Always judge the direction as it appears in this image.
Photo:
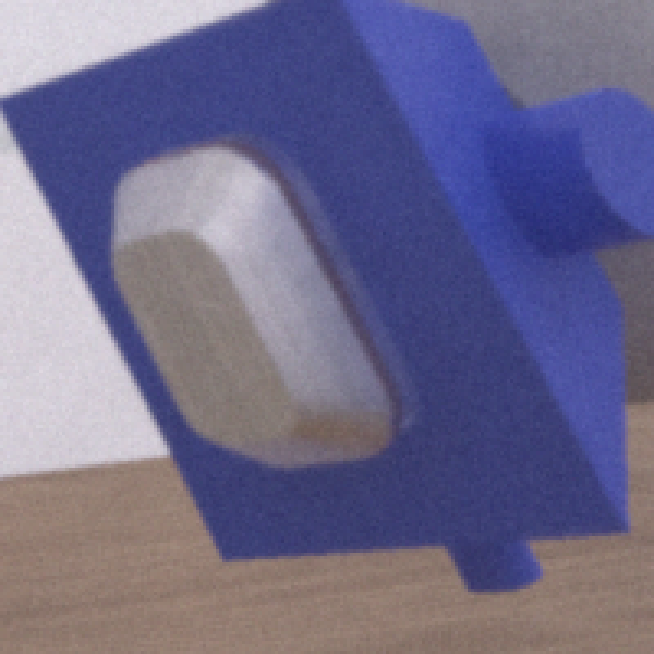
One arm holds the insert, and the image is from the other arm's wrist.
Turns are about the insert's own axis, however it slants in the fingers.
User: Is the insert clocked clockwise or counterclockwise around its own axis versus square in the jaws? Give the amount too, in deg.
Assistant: clockwise, 4°

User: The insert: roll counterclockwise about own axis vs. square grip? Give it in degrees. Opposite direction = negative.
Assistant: -4
